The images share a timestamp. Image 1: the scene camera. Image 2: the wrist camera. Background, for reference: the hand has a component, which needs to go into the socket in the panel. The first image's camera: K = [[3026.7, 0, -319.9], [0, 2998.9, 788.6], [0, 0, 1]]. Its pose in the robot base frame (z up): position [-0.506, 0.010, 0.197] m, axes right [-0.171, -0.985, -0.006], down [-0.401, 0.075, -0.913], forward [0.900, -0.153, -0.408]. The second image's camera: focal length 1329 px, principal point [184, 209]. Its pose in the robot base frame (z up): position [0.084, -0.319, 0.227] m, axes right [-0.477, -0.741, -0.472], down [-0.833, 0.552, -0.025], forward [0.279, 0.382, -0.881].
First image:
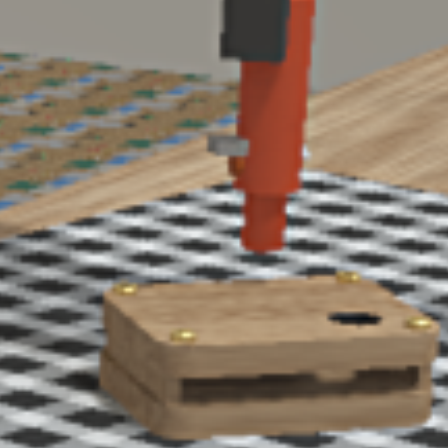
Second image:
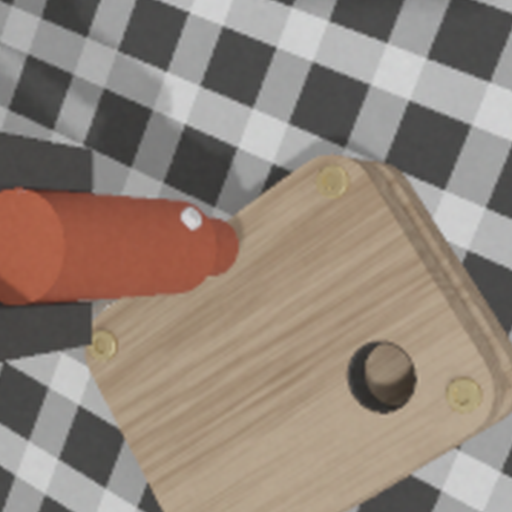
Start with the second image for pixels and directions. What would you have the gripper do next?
Shift the component 24.1 mm toward the bottom of the picture and 23.3 mm to the near side. Then guide it straight in.
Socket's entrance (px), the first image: [355, 318]
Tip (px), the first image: [262, 247]
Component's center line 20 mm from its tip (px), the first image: [268, 160]
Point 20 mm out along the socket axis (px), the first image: [362, 228]
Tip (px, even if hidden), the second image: [214, 246]
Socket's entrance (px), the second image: [381, 377]
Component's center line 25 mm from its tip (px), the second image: [138, 246]
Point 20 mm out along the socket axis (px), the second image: [335, 388]
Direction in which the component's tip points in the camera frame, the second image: [0.47, 0.02, 0.88]
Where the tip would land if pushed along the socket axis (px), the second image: [236, 246]
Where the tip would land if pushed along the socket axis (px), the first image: [259, 284]
